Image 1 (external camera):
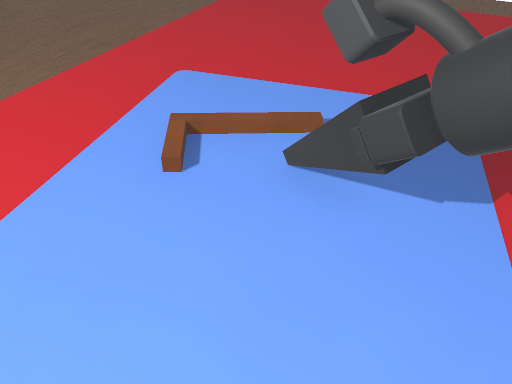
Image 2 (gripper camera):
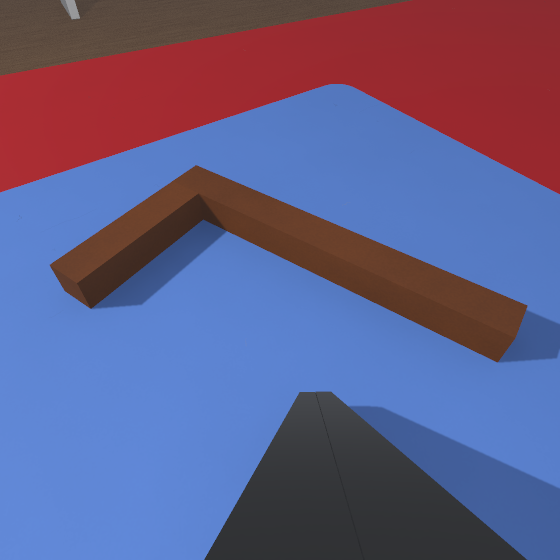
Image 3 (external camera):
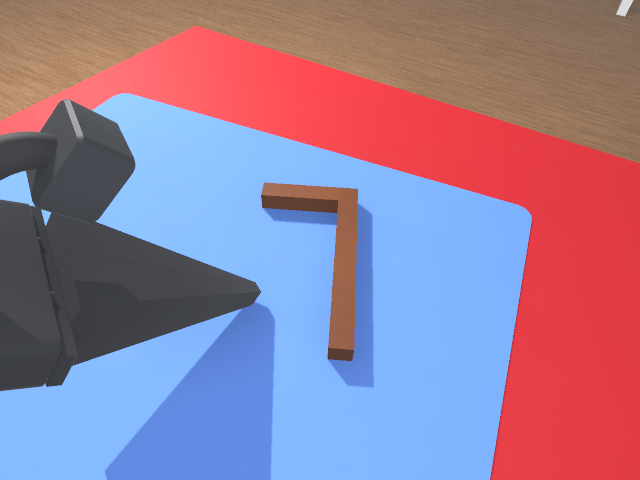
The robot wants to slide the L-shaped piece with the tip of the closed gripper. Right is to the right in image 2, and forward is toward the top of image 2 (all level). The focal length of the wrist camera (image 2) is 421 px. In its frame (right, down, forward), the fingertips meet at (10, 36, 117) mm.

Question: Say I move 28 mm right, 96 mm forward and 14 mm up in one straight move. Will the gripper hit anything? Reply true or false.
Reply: true

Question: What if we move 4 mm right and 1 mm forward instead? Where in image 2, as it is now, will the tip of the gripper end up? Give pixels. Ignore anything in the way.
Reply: (328, 404)
